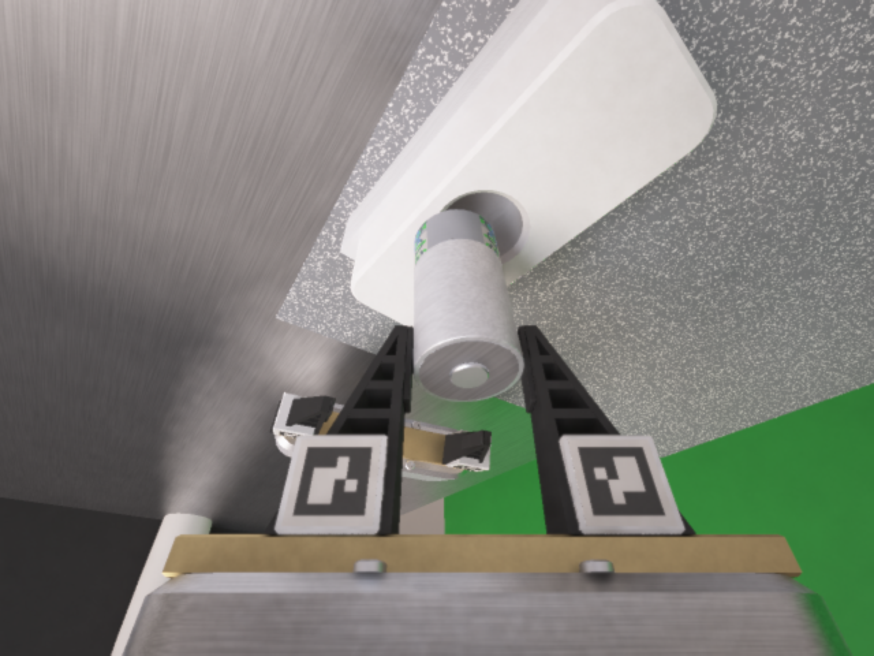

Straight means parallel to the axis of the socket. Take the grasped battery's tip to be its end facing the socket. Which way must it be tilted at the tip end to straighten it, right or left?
right
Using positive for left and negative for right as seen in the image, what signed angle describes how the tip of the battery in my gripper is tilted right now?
3°
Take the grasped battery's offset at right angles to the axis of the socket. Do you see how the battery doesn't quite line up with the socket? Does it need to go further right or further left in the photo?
It needs to go further right.
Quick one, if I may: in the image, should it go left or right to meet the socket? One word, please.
right
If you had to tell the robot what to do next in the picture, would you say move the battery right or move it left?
I'd say move it right.
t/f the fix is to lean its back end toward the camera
false
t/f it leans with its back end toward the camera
true
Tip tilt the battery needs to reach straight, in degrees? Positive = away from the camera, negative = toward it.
-2°
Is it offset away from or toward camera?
Away
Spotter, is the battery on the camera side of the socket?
No
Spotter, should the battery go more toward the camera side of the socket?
Yes
